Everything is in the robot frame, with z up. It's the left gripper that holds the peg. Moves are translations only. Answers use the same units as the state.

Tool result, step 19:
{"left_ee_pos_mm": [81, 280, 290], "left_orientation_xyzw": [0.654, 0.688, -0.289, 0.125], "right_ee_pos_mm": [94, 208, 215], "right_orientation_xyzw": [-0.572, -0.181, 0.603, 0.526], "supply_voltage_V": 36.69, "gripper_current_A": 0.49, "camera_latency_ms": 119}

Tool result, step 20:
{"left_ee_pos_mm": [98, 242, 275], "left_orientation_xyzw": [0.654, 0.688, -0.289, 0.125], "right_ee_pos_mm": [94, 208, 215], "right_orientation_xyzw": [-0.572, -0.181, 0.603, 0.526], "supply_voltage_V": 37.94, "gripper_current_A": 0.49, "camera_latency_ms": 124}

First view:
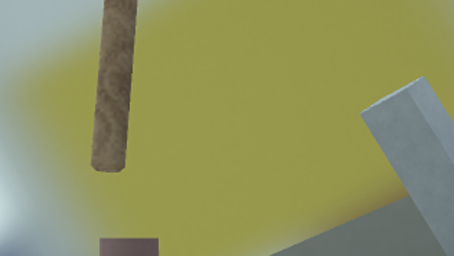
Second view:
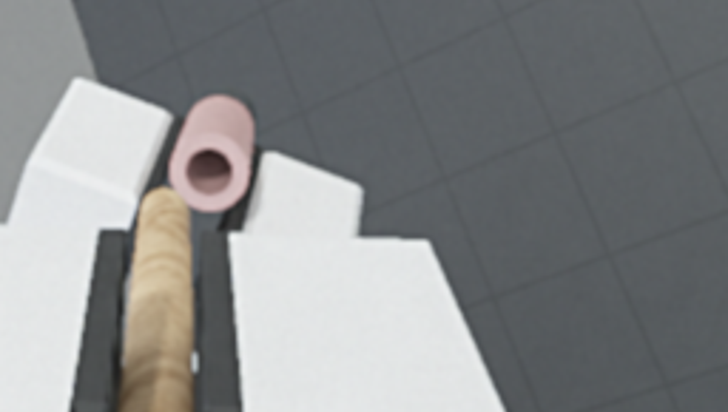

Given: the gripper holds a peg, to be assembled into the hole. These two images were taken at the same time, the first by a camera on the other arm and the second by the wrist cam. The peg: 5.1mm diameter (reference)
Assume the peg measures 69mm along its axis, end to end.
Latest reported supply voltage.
37.94 V
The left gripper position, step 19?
[81, 280, 290]
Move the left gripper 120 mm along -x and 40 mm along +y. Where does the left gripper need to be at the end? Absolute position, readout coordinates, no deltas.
[-22, 282, 275]
